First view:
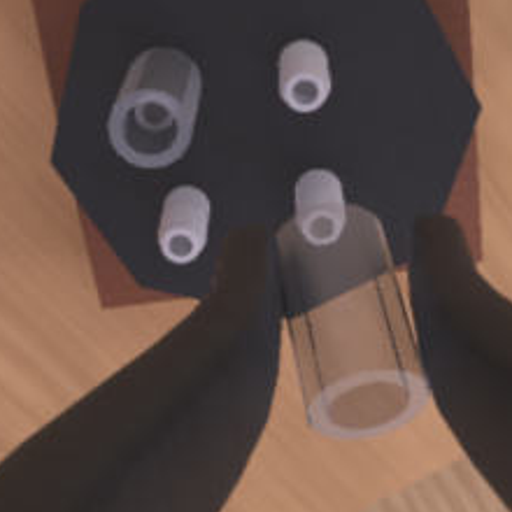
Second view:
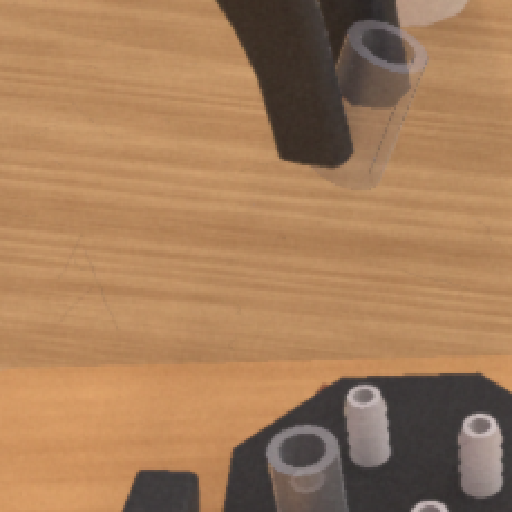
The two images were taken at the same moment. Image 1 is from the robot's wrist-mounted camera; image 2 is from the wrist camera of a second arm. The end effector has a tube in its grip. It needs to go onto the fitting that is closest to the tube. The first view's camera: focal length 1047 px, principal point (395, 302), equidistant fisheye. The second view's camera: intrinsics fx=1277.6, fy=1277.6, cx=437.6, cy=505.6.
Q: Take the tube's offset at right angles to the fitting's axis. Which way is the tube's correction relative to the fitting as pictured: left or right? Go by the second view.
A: Left
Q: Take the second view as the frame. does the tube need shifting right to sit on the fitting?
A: no
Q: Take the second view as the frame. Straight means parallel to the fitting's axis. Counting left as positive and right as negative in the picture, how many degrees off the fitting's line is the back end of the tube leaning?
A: -22.1°
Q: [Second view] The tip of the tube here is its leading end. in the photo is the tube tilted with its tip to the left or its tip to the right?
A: left
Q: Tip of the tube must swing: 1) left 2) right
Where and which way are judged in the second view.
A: 2
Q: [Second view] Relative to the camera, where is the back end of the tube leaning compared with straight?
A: Toward the camera
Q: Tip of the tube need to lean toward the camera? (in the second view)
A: Yes
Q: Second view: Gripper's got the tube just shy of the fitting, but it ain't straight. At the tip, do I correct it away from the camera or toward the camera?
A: Toward
